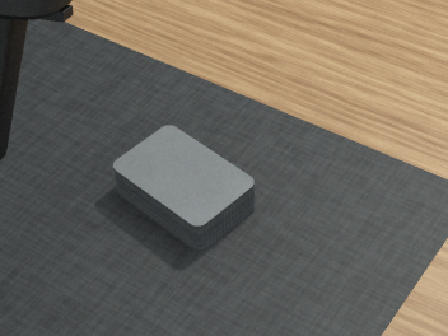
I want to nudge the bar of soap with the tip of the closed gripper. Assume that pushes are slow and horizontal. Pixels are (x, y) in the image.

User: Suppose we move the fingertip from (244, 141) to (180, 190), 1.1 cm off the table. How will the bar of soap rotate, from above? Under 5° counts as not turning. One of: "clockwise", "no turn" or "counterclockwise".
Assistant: no turn
